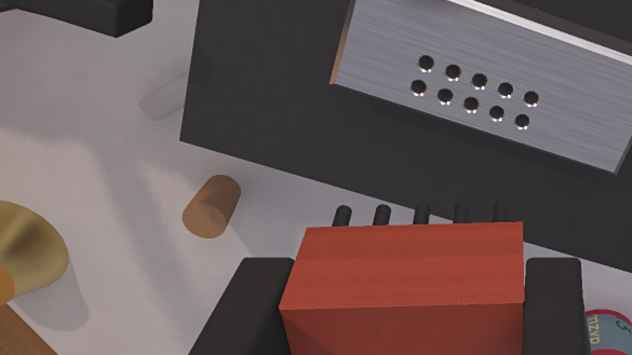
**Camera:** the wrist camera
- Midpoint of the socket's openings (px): (475, 93)
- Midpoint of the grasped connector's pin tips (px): (424, 225)
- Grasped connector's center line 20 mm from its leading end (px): (415, 287)
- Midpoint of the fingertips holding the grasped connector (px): (415, 296)
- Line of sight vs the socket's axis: 25°
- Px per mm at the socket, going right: 3.4
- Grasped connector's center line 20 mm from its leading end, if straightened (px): (412, 285)
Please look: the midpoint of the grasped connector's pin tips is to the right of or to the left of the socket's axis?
Left
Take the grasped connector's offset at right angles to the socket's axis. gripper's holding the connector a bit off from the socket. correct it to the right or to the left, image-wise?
to the right
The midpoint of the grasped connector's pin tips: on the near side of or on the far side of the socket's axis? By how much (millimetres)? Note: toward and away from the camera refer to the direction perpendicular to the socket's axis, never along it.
Near side, 4.3 mm
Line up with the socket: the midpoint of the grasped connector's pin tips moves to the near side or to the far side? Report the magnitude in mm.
Far side, 4.3 mm
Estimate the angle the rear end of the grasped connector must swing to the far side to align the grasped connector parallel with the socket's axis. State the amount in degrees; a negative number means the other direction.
-1
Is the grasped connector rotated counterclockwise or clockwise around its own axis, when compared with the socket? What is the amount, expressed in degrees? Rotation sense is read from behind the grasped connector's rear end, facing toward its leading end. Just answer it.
Counterclockwise, 21°
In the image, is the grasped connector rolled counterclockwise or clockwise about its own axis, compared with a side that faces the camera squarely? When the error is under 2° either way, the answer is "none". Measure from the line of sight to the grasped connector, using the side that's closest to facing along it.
Counterclockwise
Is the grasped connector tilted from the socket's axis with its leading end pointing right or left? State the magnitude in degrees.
Left, 2°
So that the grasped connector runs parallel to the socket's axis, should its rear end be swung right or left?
Left
